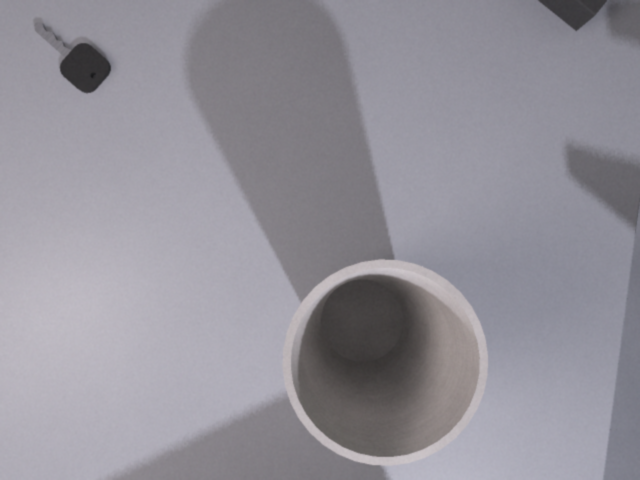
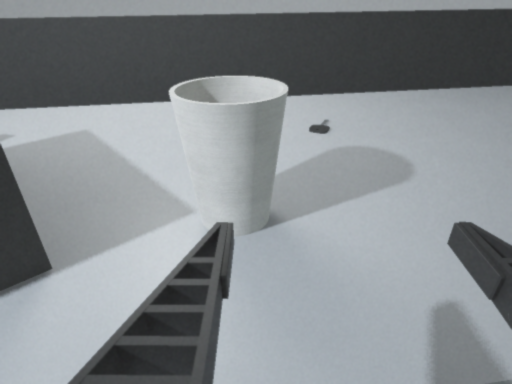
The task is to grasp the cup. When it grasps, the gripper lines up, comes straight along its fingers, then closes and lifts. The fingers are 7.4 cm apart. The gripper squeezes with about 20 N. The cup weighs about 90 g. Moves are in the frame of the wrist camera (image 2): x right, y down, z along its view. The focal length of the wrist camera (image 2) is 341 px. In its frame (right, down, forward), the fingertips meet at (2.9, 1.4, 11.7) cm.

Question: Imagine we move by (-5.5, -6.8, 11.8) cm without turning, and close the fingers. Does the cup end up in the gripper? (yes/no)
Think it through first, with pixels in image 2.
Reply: Open fingertips: (165, 113) and (272, 112)
Their height above the table: 10.2 cm
Way in: a finger hits the cup at (273, 107).
Answer: no

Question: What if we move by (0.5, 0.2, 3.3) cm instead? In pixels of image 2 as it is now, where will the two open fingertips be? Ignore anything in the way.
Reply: (249, 227) and (417, 227)
